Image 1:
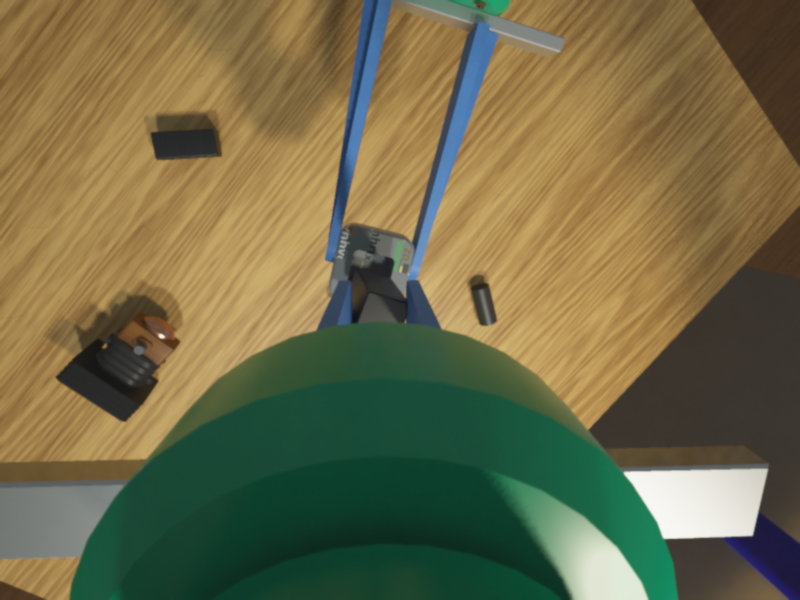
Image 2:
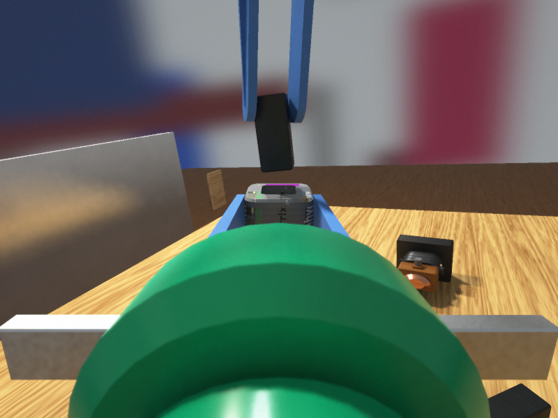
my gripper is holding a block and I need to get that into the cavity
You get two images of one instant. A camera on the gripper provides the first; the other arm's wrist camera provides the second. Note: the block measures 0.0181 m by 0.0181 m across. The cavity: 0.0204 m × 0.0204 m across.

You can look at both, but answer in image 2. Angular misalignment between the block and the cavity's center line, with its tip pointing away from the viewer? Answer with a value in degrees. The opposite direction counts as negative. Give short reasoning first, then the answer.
If it were straight, the block would be seen about 79° from end-on
It's seen about 80° from end-on
Its back end leans 80 - 79 = 1° away from the viewer, so its tip points toward the viewer
Answer: -1
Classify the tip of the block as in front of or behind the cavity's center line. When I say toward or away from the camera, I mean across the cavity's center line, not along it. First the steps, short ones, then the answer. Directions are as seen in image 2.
Tip at (278, 168), cavity at (279, 189)
Gap along the axis ≈ 11.1 mm
Pushed straight in, it lands at (278, 186)
Its miss has a component of 2.6 px away from the viewer
Scale that way ≈ 0.42 px/mm
Offset = 2.6 / 0.42 = 6.2 mm
Answer: Behind
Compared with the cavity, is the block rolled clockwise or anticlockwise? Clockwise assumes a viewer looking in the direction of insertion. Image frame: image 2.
Clockwise
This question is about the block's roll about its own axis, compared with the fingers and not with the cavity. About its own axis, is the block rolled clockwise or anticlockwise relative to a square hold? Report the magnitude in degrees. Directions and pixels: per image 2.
20 degrees clockwise
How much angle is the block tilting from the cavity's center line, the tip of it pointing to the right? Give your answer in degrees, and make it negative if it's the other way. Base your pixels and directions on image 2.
7
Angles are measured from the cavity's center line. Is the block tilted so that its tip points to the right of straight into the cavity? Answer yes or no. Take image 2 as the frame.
yes
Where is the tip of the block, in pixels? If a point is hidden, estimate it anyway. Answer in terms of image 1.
(368, 291)
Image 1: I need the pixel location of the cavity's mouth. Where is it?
(370, 274)
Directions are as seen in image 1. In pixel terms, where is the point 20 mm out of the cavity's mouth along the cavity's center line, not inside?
(371, 282)
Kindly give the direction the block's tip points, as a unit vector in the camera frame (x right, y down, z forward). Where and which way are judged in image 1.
[-0.19, -0.28, 0.94]
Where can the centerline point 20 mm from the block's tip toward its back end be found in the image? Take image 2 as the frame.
(274, 133)
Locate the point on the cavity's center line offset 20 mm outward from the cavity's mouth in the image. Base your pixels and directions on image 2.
(279, 154)
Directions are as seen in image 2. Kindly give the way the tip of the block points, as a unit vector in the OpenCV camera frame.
[0.11, 0.95, 0.29]
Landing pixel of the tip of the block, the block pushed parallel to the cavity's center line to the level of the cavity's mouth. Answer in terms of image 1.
(368, 286)
